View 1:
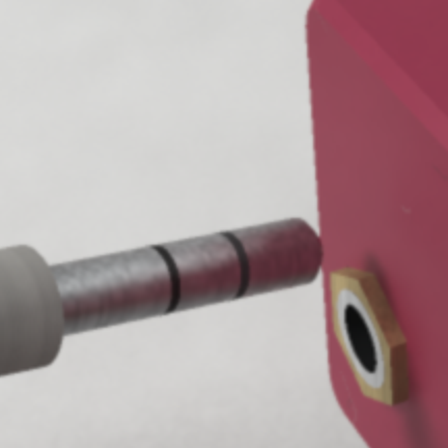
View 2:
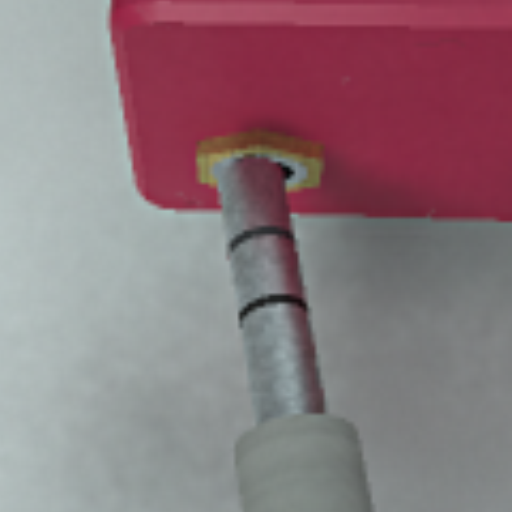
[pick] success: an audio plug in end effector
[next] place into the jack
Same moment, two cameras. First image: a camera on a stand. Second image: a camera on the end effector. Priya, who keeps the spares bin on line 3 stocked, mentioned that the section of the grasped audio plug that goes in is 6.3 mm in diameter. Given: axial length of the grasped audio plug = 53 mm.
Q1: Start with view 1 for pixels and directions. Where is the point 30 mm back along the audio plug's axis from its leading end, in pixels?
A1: (31, 306)

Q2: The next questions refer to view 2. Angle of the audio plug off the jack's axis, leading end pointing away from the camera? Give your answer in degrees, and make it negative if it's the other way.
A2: 17

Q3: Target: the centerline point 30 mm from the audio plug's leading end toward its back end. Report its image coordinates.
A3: (295, 444)

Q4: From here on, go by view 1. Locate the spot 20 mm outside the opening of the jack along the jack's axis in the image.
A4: (169, 404)

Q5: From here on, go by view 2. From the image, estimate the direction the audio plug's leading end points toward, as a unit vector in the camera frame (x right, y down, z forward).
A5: [-0.07, -0.83, 0.55]

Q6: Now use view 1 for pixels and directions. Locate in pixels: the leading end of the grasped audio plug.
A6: (308, 249)

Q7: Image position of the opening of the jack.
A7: (360, 338)

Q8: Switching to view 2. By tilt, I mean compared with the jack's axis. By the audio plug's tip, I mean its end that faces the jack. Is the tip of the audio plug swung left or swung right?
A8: It's swung left.

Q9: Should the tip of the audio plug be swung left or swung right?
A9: It should be swung right.

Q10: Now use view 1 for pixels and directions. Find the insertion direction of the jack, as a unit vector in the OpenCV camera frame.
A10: [0.93, -0.31, 0.19]

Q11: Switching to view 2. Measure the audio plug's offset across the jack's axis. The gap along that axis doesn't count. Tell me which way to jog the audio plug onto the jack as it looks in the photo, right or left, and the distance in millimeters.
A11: Right, 1 millimeter

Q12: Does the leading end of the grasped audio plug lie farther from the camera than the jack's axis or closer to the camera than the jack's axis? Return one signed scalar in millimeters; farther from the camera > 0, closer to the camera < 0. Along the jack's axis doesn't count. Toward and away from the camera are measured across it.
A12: -12

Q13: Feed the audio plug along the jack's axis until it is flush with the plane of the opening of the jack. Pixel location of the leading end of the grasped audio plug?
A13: (250, 127)

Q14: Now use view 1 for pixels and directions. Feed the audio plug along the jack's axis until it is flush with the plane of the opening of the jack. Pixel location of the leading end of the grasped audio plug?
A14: (350, 235)

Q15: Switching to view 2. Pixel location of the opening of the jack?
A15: (259, 171)

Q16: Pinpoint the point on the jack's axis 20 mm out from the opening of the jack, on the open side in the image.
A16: (251, 358)

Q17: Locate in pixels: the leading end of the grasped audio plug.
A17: (248, 169)

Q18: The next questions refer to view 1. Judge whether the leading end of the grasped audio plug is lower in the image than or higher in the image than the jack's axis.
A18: Higher

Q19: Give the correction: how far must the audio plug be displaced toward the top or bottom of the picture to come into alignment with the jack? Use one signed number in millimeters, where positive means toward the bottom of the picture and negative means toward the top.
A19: +10 mm
